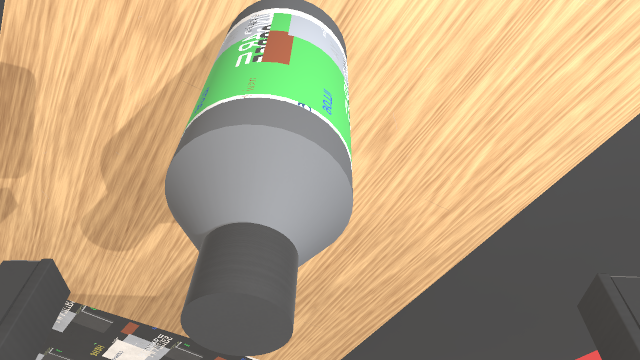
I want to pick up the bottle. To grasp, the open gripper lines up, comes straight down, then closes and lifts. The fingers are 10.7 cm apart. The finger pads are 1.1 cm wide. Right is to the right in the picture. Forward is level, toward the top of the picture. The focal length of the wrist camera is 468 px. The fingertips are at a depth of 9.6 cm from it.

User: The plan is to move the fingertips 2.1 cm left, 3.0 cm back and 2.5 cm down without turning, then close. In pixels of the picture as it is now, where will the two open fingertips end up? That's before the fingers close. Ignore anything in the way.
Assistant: (66, 269) and (437, 279)

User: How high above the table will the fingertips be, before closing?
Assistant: 13.1 cm

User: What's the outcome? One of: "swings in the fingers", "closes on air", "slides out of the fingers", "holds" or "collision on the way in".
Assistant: holds

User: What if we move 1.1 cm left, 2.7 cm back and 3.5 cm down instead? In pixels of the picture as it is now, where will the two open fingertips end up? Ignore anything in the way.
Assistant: (110, 238) and (467, 247)

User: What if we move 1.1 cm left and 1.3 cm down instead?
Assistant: (42, 227) and (513, 239)

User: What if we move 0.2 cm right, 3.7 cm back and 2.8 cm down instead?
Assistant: (153, 281) and (508, 290)

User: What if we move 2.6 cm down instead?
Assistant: (109, 191) and (542, 202)
